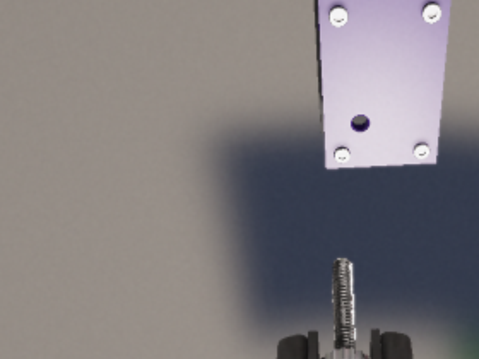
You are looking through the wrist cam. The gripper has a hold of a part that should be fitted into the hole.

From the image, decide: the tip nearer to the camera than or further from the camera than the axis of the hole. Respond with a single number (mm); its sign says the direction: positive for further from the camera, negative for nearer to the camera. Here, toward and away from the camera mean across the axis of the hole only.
+2.2
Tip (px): (341, 264)
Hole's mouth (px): (360, 123)
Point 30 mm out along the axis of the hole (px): (369, 175)
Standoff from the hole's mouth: 64.8 mm
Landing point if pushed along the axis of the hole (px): (328, 134)
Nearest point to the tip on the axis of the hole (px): (382, 252)
